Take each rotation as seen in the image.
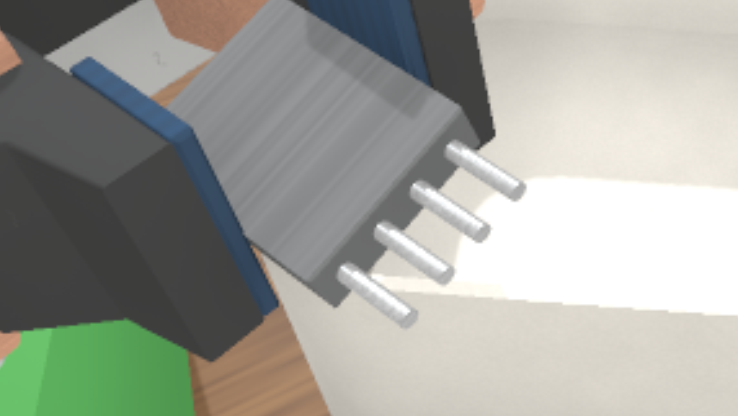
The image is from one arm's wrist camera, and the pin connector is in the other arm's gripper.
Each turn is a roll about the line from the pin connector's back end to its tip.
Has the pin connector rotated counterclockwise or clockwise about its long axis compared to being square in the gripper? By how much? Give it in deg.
16 deg counterclockwise

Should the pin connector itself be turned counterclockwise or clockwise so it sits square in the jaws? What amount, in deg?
16 deg clockwise

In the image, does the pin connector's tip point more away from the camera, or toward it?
Toward
